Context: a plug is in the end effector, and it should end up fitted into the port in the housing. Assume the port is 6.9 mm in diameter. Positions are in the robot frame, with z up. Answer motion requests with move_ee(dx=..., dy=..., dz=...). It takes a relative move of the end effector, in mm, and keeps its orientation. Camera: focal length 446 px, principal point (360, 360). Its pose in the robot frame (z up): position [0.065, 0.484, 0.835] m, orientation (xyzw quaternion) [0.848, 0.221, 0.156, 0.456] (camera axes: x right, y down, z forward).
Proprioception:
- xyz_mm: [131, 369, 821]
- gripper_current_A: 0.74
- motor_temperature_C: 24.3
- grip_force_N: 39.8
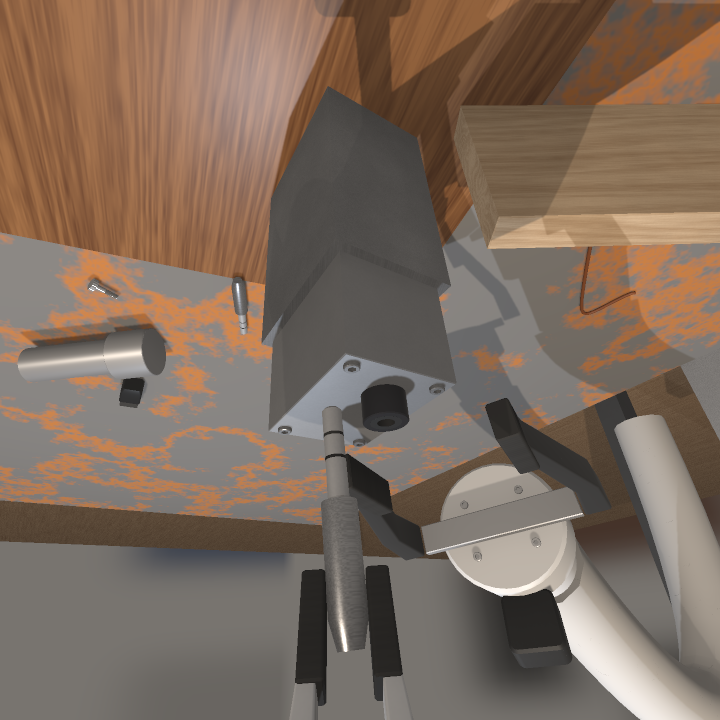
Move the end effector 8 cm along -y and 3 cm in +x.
move_ee(dx=30, dy=-80, dz=0)
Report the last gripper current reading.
0.74 A
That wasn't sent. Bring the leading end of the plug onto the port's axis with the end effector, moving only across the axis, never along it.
move_ee(dx=29, dy=-11, dz=0)
